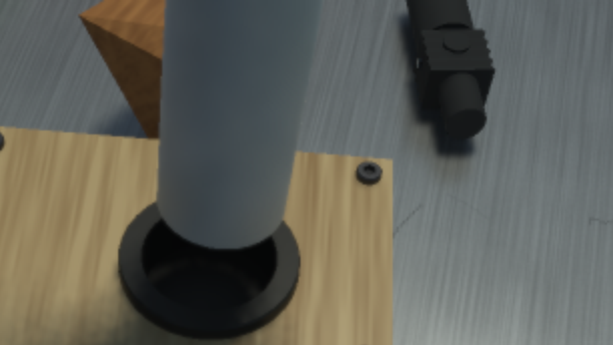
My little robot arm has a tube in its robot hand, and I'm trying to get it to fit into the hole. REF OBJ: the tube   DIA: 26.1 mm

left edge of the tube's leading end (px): x=156, y=194
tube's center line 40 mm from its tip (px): x=240, y=29
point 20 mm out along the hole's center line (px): x=212, y=186
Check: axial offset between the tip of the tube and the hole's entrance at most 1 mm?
no
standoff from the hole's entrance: 11.0 mm
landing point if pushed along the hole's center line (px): x=219, y=236
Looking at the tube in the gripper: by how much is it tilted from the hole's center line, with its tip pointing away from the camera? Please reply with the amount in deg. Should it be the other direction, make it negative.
-1
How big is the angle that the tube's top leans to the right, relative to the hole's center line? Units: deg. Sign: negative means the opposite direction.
3
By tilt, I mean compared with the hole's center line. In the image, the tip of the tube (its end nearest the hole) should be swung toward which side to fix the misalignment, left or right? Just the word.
right
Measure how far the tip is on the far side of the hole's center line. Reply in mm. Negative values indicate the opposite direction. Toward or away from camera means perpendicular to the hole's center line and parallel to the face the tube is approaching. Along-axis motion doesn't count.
5.2
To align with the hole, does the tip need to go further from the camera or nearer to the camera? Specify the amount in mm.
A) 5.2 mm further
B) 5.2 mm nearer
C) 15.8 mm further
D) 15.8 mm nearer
B
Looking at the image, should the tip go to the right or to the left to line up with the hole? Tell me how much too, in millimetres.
left, 1.9 mm
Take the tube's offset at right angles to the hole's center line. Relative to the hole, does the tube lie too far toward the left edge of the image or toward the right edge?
It lies too far toward the right edge.
